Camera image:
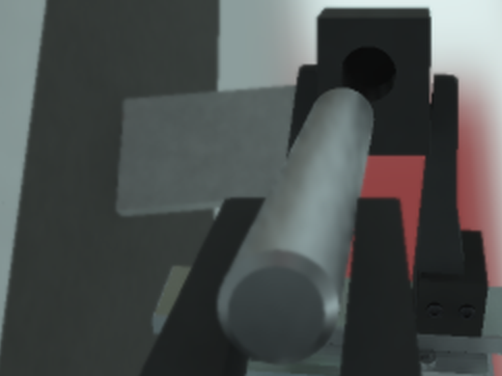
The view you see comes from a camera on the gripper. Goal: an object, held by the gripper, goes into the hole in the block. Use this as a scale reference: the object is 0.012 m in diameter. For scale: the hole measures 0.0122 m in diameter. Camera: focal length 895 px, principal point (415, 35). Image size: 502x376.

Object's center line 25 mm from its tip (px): (330, 152)
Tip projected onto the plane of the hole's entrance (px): (351, 91)
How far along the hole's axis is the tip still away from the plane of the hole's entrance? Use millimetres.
Unclear when looking along the axis: roughly 7 to 27 mm. A look from the side would settle it.
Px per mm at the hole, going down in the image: 4.6
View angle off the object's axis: 14°
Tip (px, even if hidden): (342, 117)
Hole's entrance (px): (368, 74)
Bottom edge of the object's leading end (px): (343, 142)
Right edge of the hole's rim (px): (396, 74)
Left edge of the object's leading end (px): (317, 117)
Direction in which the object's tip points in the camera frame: [0.00, -0.14, 0.99]
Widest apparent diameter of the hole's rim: 56 px
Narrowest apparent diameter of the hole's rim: 55 px
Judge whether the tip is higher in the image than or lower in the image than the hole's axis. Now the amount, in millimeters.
4 mm lower
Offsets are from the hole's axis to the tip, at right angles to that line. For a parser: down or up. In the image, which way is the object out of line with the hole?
down
